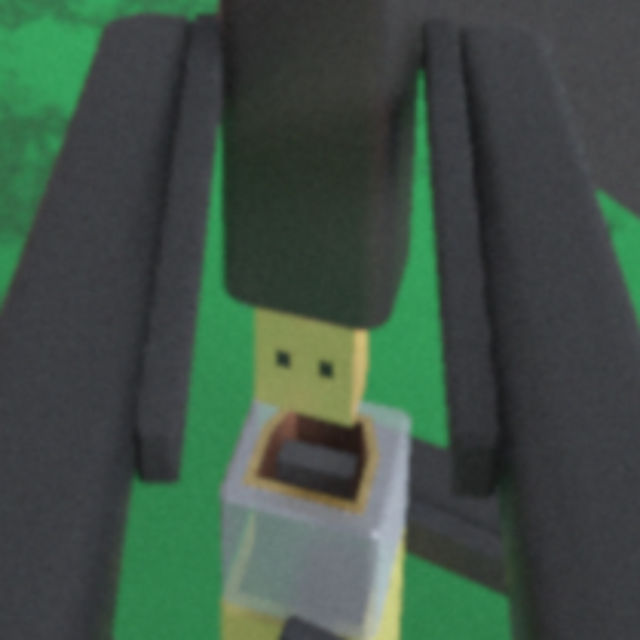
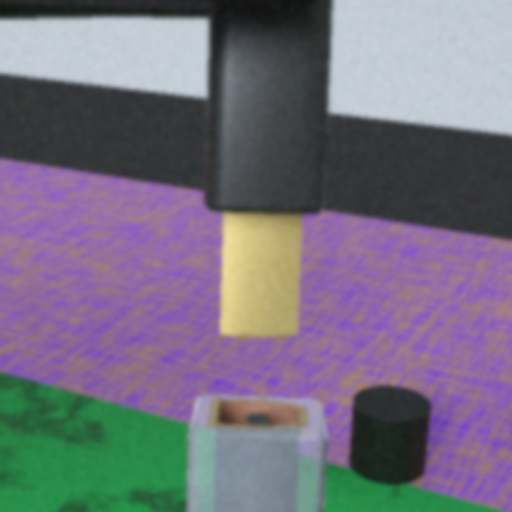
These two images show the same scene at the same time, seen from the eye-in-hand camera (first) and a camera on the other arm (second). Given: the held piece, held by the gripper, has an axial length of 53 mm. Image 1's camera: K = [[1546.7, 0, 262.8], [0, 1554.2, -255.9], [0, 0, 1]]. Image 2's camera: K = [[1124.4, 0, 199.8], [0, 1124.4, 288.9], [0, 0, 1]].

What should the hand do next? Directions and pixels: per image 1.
It's lined up and straight, so push it straight in.
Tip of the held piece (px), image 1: (315, 381)
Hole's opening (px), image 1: (317, 451)
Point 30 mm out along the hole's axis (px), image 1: (323, 175)
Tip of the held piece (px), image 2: (259, 329)
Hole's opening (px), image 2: (258, 413)
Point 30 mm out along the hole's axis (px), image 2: (269, 106)
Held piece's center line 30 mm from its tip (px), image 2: (270, 15)
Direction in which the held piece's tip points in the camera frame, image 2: [-0.03, 0.99, 0.17]
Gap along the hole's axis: 8.4 mm
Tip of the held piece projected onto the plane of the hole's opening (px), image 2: (256, 413)
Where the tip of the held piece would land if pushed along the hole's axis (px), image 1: (313, 453)
